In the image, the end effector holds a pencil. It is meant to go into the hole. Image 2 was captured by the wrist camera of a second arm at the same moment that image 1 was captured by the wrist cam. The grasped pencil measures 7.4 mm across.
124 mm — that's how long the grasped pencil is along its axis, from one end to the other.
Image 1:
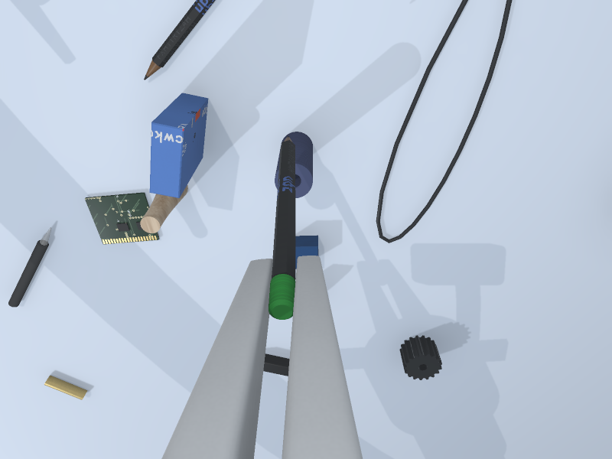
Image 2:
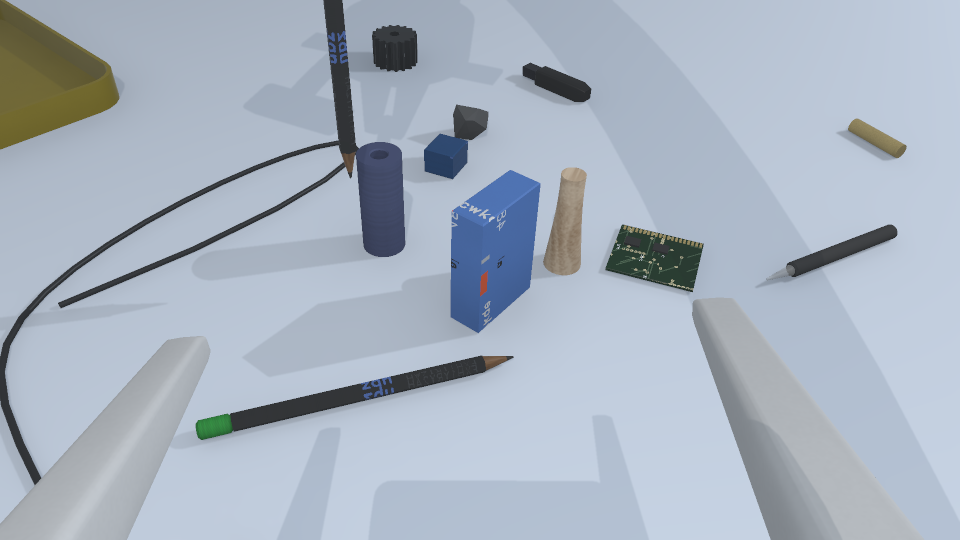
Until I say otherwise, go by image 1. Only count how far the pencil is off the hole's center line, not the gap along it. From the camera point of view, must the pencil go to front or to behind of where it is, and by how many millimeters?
To behind, 25 mm

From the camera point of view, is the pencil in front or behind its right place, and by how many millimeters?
In front, 25 mm

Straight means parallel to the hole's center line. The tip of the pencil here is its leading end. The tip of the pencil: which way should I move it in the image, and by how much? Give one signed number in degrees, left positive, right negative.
-2°

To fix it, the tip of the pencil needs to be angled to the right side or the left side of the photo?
It needs to be angled to the right side.

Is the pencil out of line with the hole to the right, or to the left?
left

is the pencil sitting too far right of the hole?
no

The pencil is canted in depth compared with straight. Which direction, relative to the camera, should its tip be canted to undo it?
Away from the camera

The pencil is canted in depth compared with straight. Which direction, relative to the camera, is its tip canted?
Toward the camera
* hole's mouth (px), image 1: (293, 181)
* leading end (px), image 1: (288, 136)
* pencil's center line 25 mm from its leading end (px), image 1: (287, 157)
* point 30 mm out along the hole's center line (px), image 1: (291, 207)
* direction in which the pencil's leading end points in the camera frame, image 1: [-0.02, -0.55, 0.84]
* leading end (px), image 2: (350, 177)
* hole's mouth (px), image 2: (378, 153)
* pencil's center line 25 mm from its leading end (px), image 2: (345, 123)
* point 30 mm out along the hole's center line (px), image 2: (375, 92)
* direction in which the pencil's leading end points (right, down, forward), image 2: [-0.02, 0.79, 0.61]
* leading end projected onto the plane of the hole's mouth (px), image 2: (351, 183)
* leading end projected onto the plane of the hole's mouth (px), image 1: (288, 134)
